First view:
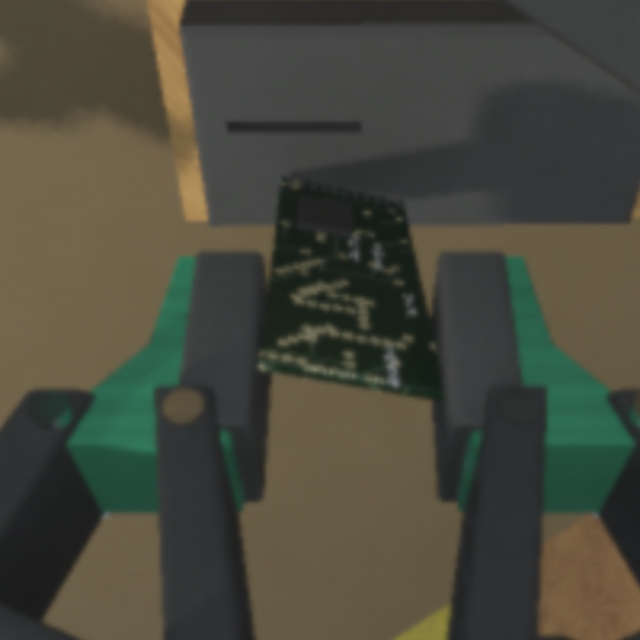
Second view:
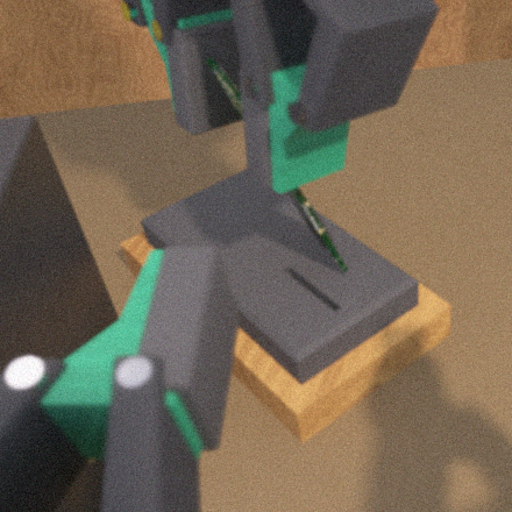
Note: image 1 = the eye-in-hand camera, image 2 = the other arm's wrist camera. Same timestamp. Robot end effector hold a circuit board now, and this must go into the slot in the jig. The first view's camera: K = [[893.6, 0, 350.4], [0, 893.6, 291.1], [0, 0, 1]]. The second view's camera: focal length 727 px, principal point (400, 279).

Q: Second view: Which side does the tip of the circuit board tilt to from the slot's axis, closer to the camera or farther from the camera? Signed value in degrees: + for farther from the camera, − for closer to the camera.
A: 10
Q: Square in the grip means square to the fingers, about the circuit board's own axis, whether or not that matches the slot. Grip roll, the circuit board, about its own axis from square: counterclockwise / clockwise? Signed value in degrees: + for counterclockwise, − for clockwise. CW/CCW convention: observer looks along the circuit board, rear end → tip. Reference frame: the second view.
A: -13
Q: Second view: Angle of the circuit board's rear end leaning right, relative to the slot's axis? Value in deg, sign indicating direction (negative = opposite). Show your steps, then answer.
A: Tip at (328, 248)
50 mm back along its center line: (255, 128)
If it were straight, that would be at (310, 96)
The difference has a component of 58.0 px left
At about 4.08 px/mm, that's 58.0 / 4.08 = 14.2 mm
Its rear end leans asin(14.2 / 50) = 16° that way, so its tip points right
Answer: -16
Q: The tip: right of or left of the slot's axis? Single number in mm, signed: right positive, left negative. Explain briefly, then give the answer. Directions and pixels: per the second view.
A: Tip at (328, 248), slot at (311, 288)
Gap along the axis ≈ 2.1 mm
Pushed straight in, it lands at (329, 253)
Its miss has a component of 22.1 px right
Scale that way ≈ 3.44 px/mm
Offset = 22.1 / 3.44 = 6.4 mm
Answer: 6.4
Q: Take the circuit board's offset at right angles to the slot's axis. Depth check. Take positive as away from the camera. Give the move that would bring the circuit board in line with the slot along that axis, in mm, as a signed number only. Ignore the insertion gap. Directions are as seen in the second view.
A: -14.3
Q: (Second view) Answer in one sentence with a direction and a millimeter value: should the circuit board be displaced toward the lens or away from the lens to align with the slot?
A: It should be displaced 14.3 mm toward the lens.
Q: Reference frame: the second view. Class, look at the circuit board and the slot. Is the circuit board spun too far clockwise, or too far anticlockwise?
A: clockwise
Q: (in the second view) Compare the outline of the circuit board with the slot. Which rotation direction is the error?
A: Clockwise
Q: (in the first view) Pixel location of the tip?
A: (342, 192)
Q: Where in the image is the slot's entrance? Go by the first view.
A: (294, 127)
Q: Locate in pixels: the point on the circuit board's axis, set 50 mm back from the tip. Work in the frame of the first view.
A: (349, 320)
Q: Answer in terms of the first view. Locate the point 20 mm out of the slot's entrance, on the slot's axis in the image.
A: (289, 200)
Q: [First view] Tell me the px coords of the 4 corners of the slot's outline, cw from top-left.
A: (226, 122), (361, 121), (361, 132), (227, 133)
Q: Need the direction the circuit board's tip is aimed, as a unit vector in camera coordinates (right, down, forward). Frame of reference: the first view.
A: [-0.03, -0.45, 0.89]
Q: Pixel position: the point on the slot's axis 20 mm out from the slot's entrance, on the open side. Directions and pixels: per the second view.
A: (303, 233)
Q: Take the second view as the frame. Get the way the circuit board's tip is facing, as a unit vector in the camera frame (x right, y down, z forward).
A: [0.28, 0.55, 0.79]
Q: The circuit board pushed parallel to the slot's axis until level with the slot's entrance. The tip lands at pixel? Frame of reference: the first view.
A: (342, 185)
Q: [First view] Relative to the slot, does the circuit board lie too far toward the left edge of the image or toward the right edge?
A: It lies too far toward the right edge.
